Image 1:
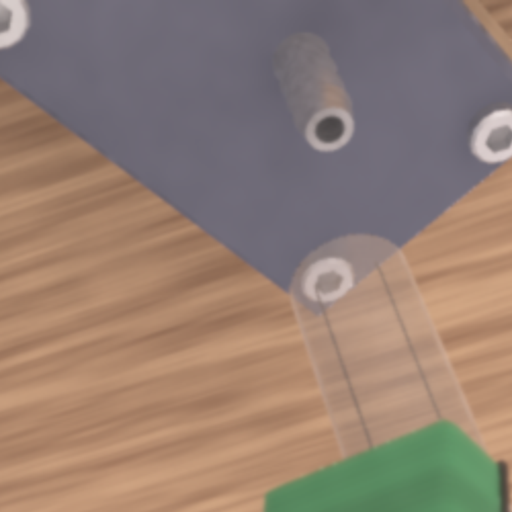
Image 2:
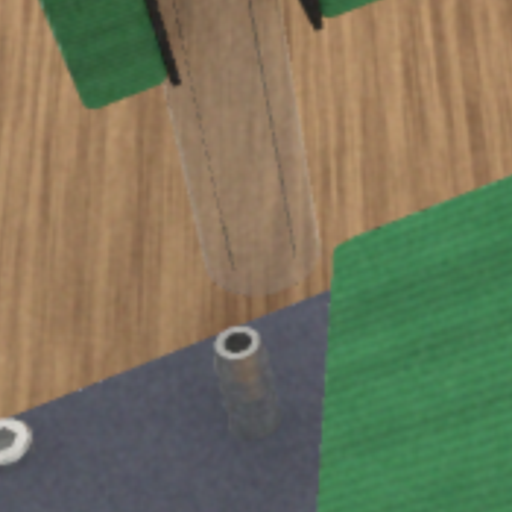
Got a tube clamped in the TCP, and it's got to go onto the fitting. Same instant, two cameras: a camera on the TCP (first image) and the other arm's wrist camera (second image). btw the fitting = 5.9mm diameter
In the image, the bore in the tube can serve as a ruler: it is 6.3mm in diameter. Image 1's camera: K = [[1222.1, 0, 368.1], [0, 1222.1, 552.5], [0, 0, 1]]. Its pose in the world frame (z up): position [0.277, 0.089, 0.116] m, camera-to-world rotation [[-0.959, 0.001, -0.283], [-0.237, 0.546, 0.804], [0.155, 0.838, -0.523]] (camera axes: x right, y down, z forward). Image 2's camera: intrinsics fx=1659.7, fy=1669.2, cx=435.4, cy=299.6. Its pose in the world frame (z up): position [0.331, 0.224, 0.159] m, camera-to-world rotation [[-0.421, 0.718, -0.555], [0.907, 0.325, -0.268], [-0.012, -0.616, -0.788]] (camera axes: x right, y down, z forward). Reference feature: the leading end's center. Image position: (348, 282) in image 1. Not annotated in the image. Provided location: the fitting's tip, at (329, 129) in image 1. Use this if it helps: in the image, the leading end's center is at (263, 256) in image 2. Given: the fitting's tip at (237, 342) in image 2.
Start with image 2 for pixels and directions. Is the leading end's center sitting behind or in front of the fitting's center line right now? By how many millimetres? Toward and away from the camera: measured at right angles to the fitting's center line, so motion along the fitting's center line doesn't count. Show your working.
Image 2: leading end at (263, 256), fitting at (237, 342)
Image 1: leading end at (348, 282), fitting at (329, 129)
Let g be the gap along the axis, d the offset away from image 2's camera, and s the offset to the right in image 2
s ≈ 4.3 mm
In image 2 it looks 7.5 mm out along the axis: 0.7 g + 0.71 d - 0.01 s = 7.5
In image 1 it looks -3.7 mm across the axis (right is positive): 0.99 d + 0.13 s = -3.7
Solving: g = 15.1 mm, d = -4.3 mm
=> 4.3 mm in front
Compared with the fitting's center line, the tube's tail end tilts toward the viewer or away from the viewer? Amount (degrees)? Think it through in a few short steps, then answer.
Leading end at (263, 256)
20 mm back along its center line: (229, 89)
If it were straight, that would be at (229, 89)
The difference has a component of 0.0 px toward the viewer
At about 7.04 px/mm, that's 0.0 / 7.04 = 0.0 mm
Its tail end leans asin(0.0 / 20) = 0° that way
=> 0 degrees
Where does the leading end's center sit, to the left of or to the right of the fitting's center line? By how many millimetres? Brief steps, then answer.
Leading end at (263, 256), fitting at (237, 342)
Gap along the axis ≈ 15.1 mm
Pushed straight on, it lands at (284, 363)
Its miss has a component of 41.7 px to the right
Scale that way ≈ 9.78 px/mm
Offset = 41.7 / 9.78 = 4.3 mm
=> 4.3 mm right
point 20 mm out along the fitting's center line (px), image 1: (385, 264)
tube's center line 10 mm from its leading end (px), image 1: (377, 356)
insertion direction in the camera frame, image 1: [-0.26, -0.78, 0.58]
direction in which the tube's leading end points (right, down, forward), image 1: [-0.26, -0.78, 0.58]
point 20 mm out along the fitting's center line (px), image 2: (204, 197)
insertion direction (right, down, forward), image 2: [0.07, 0.70, 0.71]
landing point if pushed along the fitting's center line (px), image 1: (311, 183)
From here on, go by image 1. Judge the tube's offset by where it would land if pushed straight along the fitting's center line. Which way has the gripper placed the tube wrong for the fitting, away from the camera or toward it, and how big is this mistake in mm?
Away from the camera, 4.9 mm.
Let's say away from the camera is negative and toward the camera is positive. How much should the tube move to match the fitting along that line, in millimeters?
+4.9 mm
